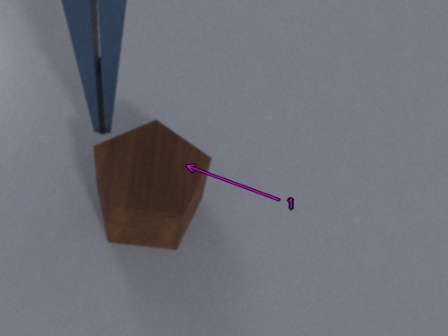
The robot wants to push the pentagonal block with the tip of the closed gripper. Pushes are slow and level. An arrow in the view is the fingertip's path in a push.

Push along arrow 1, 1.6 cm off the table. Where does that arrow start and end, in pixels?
From [278, 199] to [187, 165]

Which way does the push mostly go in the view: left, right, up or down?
left

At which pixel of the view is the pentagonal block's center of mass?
[148, 188]

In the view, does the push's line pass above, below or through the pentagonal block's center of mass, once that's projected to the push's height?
Above it

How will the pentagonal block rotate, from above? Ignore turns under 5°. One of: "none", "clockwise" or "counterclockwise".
counterclockwise
